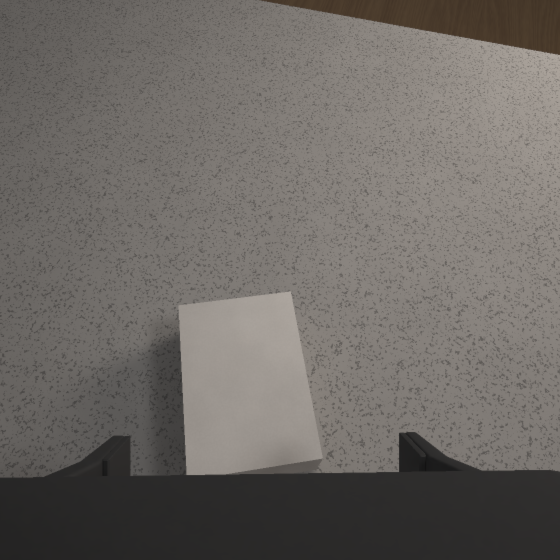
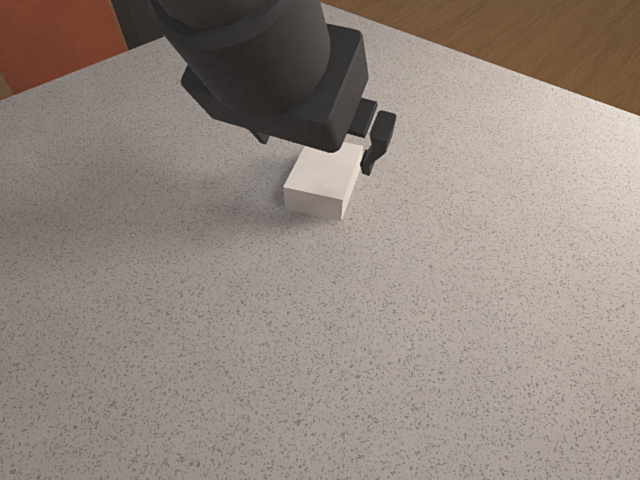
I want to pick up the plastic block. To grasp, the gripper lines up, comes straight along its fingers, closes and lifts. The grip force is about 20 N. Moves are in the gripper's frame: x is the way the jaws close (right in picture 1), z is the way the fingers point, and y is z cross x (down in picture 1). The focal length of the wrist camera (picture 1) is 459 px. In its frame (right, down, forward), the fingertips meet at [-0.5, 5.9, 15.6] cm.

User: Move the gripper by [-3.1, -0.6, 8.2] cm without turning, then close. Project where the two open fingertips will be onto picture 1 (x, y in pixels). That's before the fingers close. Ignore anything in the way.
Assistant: [116, 385] and [293, 384]

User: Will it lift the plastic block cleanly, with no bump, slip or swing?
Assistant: No

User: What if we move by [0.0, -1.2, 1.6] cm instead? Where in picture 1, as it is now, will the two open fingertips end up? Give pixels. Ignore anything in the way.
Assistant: [143, 406] and [386, 403]

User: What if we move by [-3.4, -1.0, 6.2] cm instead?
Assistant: [97, 386] and [290, 385]
